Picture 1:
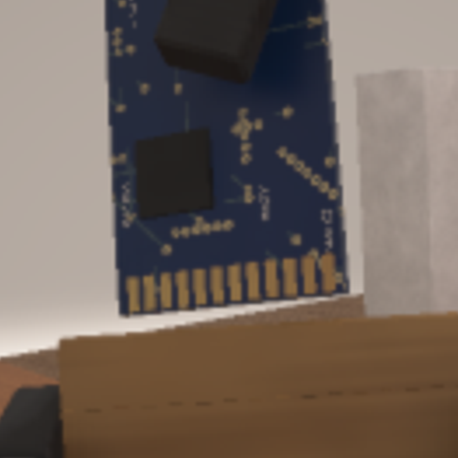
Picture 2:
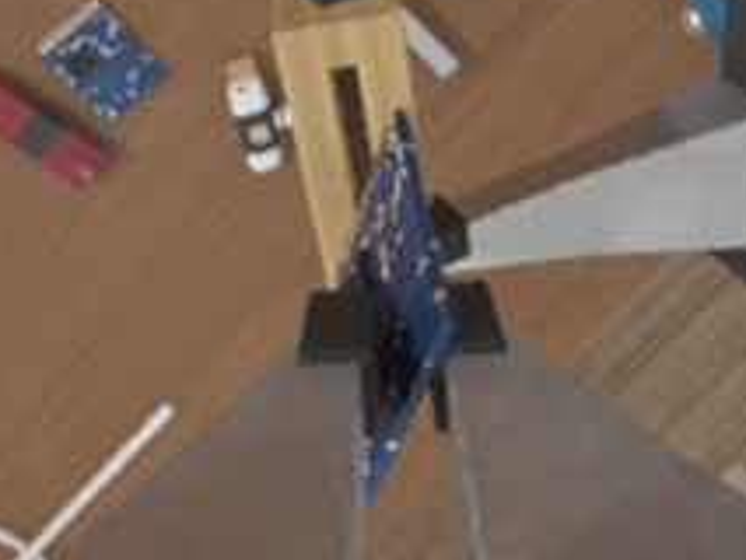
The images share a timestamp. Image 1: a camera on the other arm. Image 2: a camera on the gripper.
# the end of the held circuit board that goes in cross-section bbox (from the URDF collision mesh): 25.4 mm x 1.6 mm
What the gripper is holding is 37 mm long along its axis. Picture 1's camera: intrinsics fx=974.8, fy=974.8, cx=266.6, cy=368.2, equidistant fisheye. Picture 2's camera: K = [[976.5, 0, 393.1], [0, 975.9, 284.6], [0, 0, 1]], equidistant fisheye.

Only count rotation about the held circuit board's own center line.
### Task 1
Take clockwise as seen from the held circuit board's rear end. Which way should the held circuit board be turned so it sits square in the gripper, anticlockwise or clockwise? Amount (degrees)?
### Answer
Anticlockwise, 20 degrees
